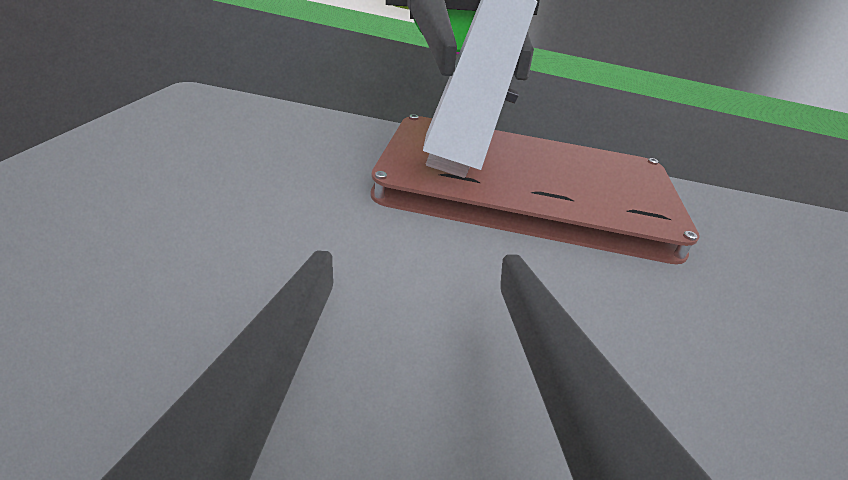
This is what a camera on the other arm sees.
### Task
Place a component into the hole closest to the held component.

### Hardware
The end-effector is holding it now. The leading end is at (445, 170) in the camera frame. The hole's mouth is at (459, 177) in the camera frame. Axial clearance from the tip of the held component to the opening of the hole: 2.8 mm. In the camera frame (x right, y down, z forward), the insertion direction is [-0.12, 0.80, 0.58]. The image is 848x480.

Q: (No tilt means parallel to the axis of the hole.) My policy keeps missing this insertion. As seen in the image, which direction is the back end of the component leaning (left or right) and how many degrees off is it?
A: Right, 10 degrees

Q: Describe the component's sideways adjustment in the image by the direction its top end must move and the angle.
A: Left, 10°

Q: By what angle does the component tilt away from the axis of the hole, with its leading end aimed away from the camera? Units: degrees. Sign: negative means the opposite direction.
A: -4

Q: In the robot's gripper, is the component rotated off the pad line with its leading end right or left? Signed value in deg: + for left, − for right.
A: 14

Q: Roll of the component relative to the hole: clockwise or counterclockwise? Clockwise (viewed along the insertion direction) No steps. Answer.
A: Counterclockwise
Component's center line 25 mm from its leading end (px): (463, 122)
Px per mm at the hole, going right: 2.1
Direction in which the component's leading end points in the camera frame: [-0.30, 0.79, 0.53]
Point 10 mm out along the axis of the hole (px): (463, 159)
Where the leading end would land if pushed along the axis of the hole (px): (444, 175)
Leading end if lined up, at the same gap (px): (460, 172)
